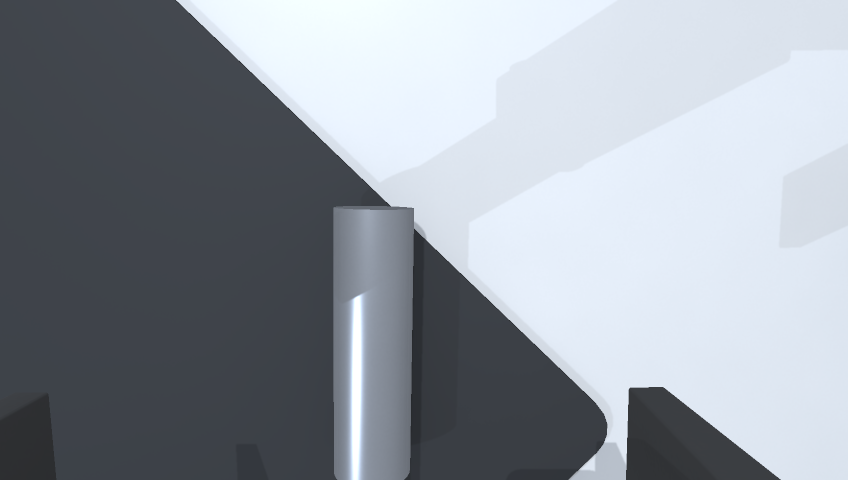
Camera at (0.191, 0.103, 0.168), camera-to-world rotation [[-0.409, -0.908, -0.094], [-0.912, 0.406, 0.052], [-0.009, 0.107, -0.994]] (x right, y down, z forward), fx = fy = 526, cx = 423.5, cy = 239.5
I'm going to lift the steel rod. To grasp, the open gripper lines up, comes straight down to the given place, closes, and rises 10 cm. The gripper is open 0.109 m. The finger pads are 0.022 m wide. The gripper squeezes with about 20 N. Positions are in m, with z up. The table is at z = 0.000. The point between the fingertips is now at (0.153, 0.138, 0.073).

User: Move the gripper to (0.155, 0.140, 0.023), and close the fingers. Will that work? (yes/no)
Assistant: no

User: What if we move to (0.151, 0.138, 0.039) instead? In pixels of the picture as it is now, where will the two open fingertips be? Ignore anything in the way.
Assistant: (151, 387) and (579, 384)

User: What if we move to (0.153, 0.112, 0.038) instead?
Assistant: (240, 339) and (672, 335)
